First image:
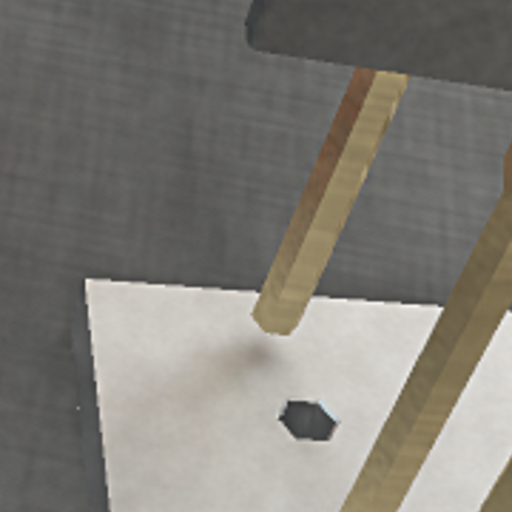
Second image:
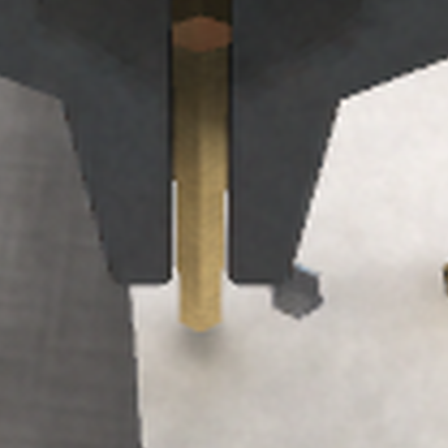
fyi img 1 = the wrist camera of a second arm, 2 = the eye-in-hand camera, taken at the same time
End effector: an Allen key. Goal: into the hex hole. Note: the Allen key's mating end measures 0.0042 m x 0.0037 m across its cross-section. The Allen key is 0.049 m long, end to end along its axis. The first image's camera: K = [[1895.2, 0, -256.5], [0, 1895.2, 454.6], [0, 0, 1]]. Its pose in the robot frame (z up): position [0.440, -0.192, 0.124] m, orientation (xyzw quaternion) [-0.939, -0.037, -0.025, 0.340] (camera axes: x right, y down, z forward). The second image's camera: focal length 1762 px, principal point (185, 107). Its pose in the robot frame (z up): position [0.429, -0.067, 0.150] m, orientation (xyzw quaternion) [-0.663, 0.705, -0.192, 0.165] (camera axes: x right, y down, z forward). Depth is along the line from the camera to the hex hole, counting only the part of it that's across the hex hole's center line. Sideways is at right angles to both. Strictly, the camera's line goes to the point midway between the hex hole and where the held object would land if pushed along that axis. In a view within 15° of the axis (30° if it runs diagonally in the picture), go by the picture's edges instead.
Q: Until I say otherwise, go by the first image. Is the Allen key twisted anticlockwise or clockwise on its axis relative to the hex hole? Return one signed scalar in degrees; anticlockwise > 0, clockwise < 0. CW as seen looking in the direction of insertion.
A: -5
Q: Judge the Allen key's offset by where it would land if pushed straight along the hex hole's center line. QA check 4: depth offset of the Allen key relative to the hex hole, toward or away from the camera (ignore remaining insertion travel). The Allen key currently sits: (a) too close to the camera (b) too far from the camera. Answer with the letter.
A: b
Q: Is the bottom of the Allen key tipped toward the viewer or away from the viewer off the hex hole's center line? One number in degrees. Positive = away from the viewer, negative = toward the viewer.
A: -2
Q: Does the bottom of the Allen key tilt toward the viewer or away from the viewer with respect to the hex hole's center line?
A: toward
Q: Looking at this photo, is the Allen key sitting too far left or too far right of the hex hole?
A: It's sitting too far left.
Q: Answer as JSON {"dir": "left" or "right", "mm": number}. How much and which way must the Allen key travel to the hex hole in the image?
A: {"dir": "right", "mm": 5.8}
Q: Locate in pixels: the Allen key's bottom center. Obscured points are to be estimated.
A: (274, 321)
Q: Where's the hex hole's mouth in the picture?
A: (308, 418)
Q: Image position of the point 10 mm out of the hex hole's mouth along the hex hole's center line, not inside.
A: (345, 337)
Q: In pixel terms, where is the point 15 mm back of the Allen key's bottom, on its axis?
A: (331, 190)
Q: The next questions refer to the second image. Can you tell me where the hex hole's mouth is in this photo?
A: (297, 290)
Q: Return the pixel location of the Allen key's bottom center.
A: (200, 311)
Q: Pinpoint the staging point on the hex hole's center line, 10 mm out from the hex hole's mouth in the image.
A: (306, 243)
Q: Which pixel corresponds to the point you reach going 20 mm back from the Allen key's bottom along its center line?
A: (200, 204)
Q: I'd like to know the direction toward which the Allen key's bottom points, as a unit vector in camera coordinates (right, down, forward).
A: [0.01, 0.51, 0.86]
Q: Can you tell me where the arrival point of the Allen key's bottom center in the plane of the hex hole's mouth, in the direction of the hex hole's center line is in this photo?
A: (199, 321)
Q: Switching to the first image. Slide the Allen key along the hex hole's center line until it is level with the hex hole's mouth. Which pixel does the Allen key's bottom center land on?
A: (266, 339)
